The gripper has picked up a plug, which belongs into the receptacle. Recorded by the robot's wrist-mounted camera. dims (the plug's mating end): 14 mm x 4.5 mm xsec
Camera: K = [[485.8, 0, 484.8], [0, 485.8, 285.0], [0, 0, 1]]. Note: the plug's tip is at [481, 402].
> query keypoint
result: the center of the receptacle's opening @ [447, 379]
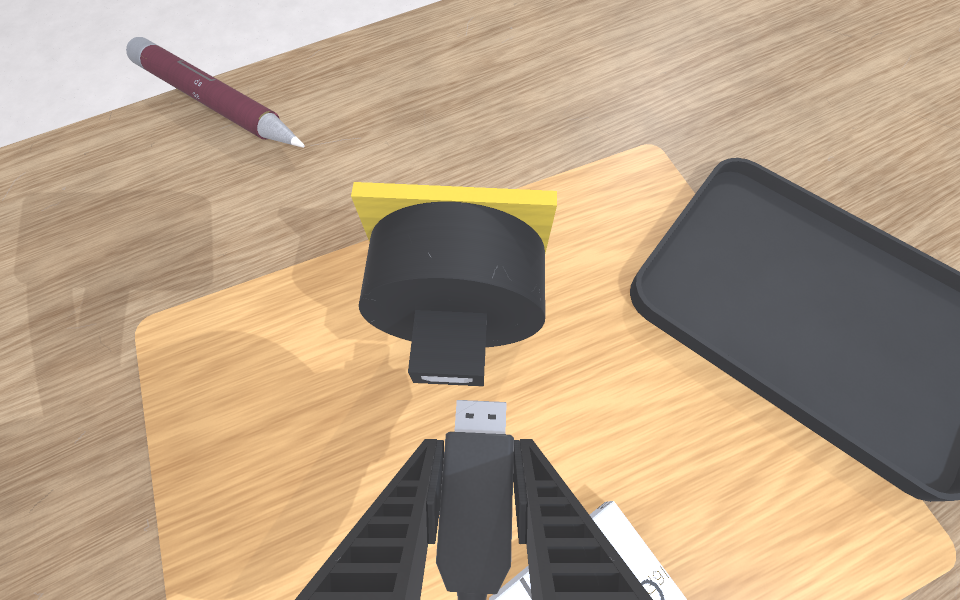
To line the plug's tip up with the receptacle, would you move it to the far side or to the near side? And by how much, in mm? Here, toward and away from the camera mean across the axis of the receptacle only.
3 mm to the far side
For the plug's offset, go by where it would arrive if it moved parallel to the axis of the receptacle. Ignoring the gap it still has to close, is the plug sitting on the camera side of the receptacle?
Yes
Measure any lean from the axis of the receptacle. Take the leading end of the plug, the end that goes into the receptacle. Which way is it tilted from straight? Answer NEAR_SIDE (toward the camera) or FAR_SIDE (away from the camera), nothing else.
NEAR_SIDE
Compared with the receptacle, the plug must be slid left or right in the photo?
Left
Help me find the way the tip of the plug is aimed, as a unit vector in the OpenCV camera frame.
[0.05, -0.92, 0.40]
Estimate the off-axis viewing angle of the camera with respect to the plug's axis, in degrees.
80
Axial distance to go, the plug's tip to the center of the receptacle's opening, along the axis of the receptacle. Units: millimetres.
7 mm
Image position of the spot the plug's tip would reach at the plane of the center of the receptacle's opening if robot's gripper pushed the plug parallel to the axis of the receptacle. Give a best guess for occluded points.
[482, 379]
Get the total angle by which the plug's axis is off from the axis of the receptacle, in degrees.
2
